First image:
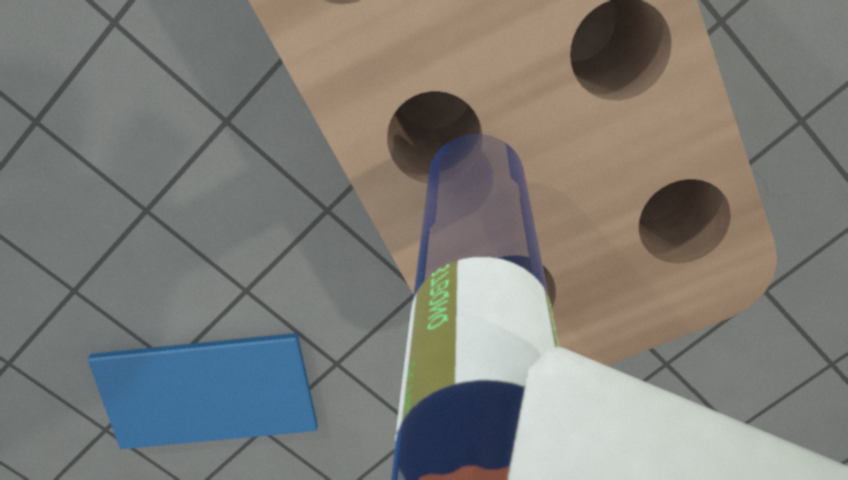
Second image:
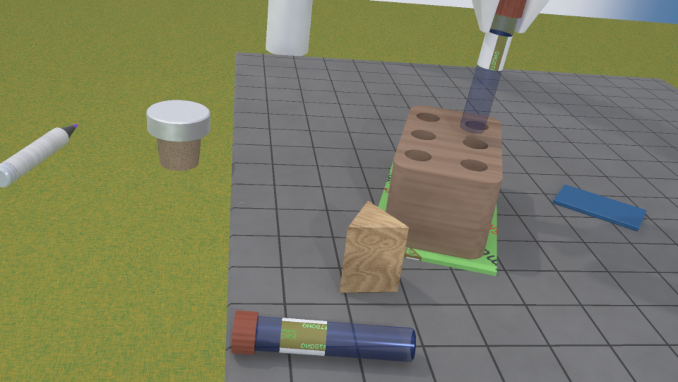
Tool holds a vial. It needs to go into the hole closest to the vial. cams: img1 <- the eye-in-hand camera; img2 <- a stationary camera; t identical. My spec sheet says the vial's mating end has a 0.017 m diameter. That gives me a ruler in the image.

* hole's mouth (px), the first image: x=434, y=138
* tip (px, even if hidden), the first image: x=476, y=177
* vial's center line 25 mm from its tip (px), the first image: x=478, y=243
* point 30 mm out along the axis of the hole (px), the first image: x=436, y=195
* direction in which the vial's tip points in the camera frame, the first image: [0.05, -0.46, 0.89]
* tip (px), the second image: x=471, y=129
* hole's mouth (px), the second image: x=475, y=144
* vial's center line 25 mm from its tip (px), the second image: x=481, y=94
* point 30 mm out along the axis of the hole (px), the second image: x=484, y=102
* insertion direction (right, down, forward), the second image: [-0.10, 0.87, 0.48]
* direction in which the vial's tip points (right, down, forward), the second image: [-0.18, 0.87, 0.45]
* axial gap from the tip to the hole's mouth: 7.0 mm
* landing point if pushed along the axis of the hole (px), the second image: x=469, y=138
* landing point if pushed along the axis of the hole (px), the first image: x=473, y=165

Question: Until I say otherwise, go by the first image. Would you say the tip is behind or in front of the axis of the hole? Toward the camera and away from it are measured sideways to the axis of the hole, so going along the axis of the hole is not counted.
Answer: behind

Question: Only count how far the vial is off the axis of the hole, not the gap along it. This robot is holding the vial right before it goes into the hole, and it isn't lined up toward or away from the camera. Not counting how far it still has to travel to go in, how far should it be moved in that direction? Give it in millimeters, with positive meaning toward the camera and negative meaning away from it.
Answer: +6.0 mm

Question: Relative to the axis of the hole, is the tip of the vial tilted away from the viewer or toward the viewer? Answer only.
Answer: toward

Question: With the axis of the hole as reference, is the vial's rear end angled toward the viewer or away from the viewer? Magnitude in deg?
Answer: away, 3 degrees

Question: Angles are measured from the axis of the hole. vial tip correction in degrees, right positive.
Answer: -3

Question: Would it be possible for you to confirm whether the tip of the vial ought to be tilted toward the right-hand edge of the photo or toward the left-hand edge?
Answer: It ought to be tilted toward the left-hand edge.
